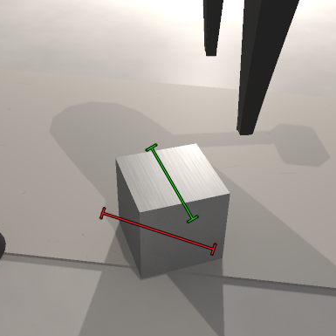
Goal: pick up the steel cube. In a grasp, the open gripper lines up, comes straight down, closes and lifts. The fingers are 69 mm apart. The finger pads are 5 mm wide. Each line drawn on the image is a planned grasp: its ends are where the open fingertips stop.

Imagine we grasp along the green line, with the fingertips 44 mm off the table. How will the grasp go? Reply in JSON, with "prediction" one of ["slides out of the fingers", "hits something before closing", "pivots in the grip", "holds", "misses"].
{"prediction": "holds"}
